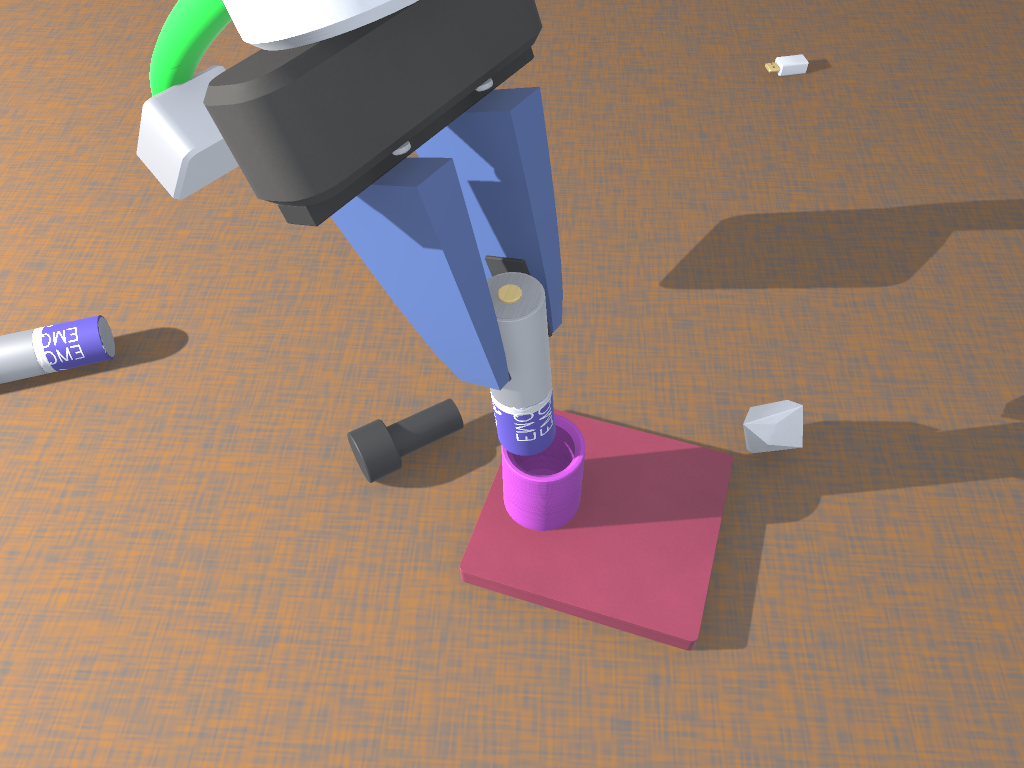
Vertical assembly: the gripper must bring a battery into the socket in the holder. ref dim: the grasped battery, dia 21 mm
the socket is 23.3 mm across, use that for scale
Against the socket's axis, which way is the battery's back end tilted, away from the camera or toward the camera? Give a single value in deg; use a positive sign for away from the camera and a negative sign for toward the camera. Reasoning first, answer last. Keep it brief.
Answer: If it were straight, the battery would be seen about 35° from end-on
It's seen about 36° from end-on
Its back end leans 36 - 35 = 1° away from the camera, so its tip points toward the camera
=> 1
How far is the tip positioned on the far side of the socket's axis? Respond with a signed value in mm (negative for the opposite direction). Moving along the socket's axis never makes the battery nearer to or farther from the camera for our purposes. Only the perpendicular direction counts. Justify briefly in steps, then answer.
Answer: Tip at [526, 432], socket at [543, 445]
Gap along the axis ≈ 2.6 mm
Pushed straight in, it lands at [526, 436]
Its miss has a component of 8.9 px away from the camera
Scale that way ≈ 2.26 px/mm
Offset = 8.9 / 2.26 = 3.9 mm
=> 3.9
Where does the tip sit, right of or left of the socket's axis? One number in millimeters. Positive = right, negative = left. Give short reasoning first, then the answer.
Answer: Tip at [526, 432], socket at [543, 445]
Gap along the axis ≈ 2.6 mm
Pushed straight in, it lands at [526, 436]
Its miss has a component of 16.9 px left
Scale that way ≈ 2.74 px/mm
Offset = 16.9 / 2.74 = 6.2 mm
=> -6.2
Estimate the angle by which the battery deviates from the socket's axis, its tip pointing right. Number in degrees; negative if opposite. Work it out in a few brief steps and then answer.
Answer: Tip at [526, 432]
50 mm back along its center line: [515, 340]
If it were straight, that would be at [526, 341]
The difference has a component of 11.6 px left
At about 3.16 px/mm, that's 11.6 / 3.16 = 3.7 mm
Its back end leans asin(3.7 / 50) = 4° that way, so its tip points right
=> 4
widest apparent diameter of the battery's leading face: 58 px
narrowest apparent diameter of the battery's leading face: 47 px
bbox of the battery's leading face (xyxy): [498, 409, 555, 456]
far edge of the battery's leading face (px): [527, 409]
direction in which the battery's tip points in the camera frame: [0.09, 0.63, 0.77]
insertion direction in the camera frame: [0.01, 0.62, 0.78]
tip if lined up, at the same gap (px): [543, 441]
